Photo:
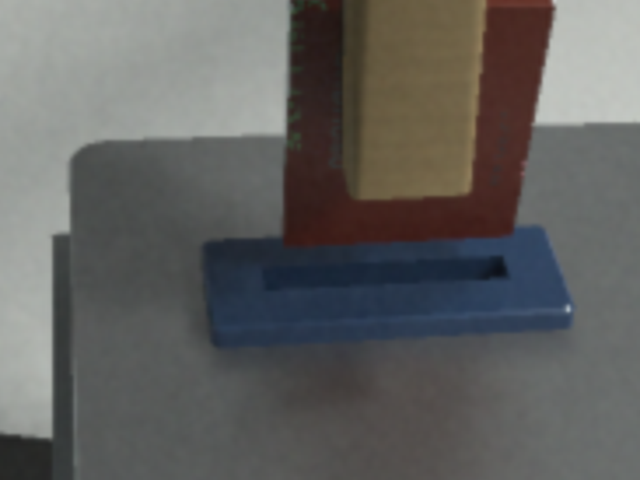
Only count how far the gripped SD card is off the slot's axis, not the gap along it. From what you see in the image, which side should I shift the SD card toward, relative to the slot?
The left
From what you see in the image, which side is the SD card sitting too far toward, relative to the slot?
The right
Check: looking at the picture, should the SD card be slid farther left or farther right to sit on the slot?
Farther left
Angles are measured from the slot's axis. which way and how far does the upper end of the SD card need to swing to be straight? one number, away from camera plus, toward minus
+15.0°
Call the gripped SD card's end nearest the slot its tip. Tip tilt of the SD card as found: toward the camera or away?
As found, the tip is tilted 15.0° away from the camera.
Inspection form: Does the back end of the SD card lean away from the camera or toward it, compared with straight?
The back end leans 15.0° toward the camera.
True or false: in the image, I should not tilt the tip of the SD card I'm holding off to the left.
True
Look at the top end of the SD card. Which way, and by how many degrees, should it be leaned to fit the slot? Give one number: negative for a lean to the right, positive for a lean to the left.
+2.0°
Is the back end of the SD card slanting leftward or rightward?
It slants rightward.
